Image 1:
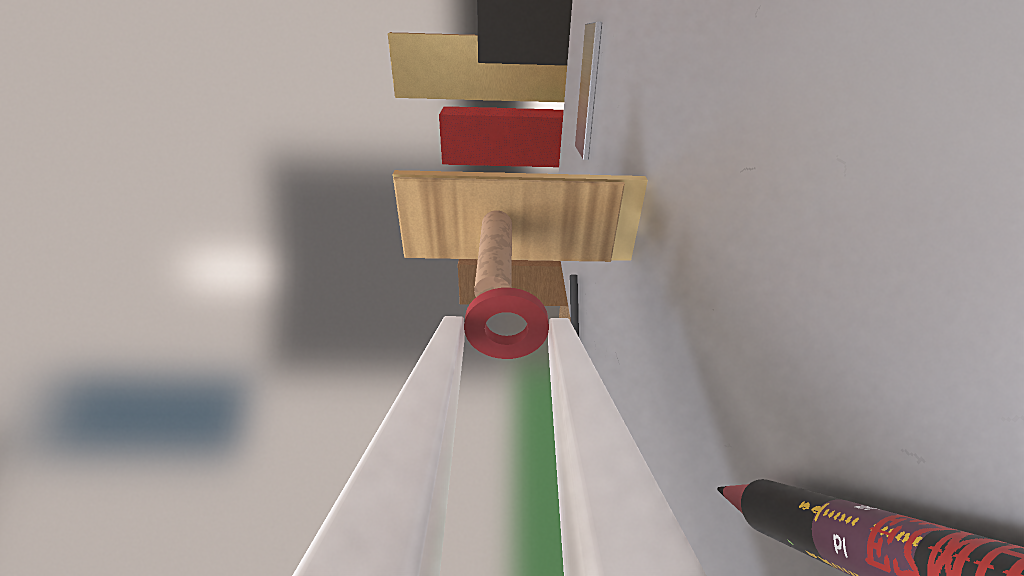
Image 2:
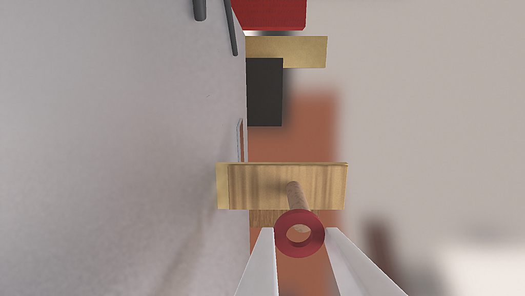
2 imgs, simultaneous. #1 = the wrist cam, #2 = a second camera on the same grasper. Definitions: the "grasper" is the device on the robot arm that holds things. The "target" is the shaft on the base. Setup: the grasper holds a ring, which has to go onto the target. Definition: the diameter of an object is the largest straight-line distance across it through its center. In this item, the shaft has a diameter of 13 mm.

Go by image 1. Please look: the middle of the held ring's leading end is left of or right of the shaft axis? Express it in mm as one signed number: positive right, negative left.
5
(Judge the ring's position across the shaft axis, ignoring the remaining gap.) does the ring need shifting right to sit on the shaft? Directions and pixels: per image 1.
no
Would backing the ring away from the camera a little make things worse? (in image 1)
Yes
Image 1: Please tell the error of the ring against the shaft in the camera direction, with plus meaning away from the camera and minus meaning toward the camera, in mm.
+3 mm
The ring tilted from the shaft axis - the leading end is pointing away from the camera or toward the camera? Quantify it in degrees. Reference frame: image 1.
toward, 1°
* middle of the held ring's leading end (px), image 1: (506, 320)
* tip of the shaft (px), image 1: (492, 291)
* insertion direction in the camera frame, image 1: [-0.01, -0.59, 0.81]
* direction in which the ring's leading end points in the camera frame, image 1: [-0.01, -0.60, 0.80]
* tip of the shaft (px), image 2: (303, 223)
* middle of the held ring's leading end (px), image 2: (298, 231)
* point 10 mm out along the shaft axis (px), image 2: (306, 233)
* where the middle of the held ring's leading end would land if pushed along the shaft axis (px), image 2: (295, 219)
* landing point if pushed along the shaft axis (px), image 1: (507, 298)
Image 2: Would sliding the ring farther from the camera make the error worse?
No
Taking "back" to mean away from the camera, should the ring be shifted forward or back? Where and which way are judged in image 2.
back
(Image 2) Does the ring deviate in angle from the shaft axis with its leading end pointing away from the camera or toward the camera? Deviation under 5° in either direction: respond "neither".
neither
